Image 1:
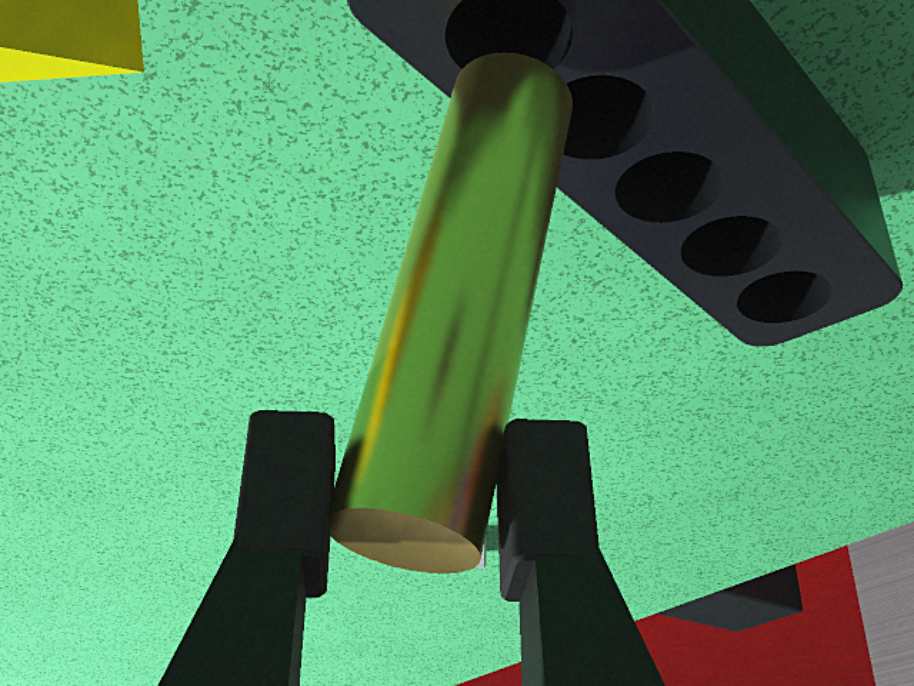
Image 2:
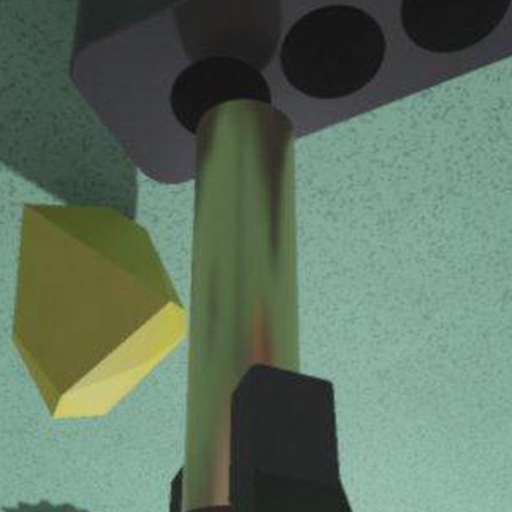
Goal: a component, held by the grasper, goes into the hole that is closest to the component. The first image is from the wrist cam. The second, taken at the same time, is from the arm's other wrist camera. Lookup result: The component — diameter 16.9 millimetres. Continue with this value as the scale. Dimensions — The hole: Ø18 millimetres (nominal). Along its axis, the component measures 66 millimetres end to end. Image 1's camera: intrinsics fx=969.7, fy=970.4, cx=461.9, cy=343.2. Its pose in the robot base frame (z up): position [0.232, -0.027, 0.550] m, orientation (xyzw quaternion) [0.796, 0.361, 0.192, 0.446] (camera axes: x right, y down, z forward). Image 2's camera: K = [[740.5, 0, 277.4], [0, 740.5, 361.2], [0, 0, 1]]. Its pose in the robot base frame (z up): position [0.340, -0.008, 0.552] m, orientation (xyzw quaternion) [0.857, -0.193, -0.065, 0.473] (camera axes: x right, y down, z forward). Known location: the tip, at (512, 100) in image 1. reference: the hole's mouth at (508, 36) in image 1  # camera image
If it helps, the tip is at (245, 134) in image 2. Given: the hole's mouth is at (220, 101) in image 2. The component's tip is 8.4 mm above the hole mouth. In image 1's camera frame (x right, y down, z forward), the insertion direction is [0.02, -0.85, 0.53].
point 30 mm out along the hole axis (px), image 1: (510, 200)
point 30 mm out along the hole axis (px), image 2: (226, 224)
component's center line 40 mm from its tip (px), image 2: (244, 344)
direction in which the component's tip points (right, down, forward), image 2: [-0.01, -0.92, 0.39]
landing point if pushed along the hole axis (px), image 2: (243, 103)
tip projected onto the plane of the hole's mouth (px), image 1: (512, 58)

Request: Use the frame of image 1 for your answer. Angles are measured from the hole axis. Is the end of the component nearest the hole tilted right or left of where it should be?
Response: right

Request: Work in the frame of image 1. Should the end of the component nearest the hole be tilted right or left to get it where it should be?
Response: left

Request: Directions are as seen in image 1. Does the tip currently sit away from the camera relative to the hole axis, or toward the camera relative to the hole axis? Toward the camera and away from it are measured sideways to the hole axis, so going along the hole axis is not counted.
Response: away

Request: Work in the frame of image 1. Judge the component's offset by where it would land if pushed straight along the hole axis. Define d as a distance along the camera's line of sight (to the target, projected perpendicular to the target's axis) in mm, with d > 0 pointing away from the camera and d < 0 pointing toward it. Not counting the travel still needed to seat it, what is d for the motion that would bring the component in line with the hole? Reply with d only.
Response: -4.0

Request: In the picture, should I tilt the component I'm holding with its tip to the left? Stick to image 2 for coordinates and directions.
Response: Yes
